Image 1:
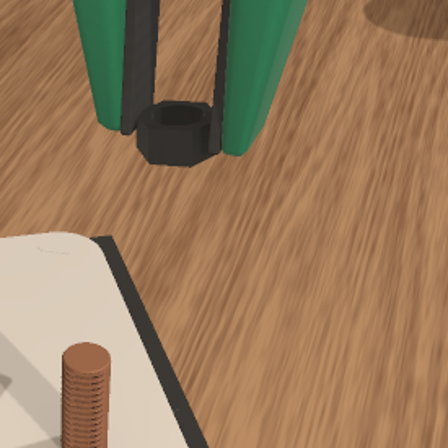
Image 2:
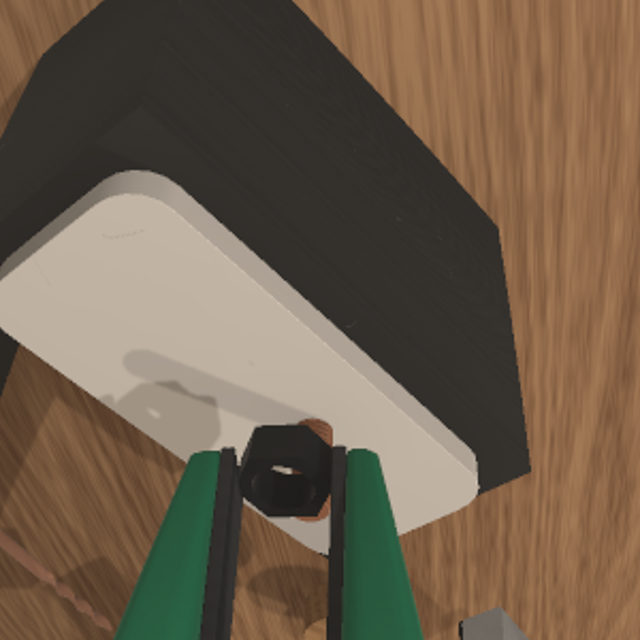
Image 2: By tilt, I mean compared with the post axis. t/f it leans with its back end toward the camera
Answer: true
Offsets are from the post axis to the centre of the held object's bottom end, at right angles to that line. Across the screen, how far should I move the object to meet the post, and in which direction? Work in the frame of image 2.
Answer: 2.8 mm to the right
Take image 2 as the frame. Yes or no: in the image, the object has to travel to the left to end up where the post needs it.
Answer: No
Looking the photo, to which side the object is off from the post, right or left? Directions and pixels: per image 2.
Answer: Left
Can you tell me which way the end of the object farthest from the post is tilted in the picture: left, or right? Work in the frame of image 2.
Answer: Left
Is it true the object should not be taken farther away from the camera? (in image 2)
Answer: No
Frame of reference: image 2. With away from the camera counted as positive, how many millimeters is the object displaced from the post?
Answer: -28.6 mm
